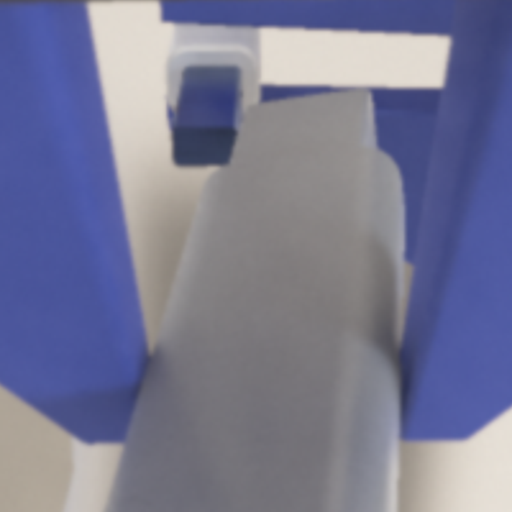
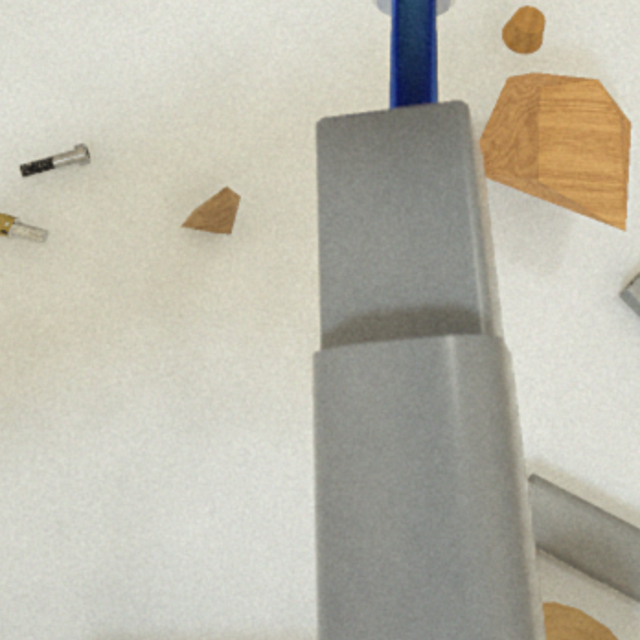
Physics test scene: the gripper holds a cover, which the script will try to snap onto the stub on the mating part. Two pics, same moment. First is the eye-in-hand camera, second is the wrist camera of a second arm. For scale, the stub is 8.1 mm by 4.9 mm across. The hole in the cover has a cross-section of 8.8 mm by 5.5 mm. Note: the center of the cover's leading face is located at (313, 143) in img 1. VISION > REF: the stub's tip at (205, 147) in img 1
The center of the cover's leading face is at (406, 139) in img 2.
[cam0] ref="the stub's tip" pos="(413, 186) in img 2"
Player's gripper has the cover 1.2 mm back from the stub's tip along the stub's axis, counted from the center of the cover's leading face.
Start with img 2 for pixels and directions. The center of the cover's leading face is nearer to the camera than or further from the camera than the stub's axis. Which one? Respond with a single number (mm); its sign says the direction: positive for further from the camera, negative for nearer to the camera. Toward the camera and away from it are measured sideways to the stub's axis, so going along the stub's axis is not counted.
-13
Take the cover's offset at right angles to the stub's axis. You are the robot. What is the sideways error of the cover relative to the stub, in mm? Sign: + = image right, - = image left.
-1 mm
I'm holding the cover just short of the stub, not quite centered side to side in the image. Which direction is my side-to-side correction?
Rightward.
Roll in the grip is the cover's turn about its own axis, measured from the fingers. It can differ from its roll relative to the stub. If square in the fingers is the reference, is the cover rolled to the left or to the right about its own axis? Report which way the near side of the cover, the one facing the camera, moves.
left
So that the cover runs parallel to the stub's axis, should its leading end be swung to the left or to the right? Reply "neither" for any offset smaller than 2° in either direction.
right
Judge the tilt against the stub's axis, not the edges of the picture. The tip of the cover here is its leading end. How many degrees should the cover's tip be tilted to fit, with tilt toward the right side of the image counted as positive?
4°
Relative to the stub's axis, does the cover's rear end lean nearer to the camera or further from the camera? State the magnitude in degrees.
further, 6°
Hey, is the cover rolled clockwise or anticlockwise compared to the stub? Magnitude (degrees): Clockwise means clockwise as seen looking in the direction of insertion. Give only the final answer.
anticlockwise, 10°
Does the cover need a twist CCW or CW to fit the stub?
It needs a 10° twist CW.
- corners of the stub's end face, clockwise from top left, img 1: (169, 127), (238, 125), (239, 166), (172, 167)
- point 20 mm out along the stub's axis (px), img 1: (196, 215)
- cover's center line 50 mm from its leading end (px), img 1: (272, 393)
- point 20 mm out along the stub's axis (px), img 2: (413, 411)
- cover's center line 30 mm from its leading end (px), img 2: (438, 572)
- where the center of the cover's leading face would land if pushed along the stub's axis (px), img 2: (406, 126)
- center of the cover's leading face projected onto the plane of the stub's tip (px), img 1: (313, 140)
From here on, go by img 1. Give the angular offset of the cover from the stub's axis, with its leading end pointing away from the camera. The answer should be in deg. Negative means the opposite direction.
-4
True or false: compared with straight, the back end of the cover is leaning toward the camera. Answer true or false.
false
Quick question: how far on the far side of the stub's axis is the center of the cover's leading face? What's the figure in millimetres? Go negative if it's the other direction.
-1
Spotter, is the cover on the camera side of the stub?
Yes
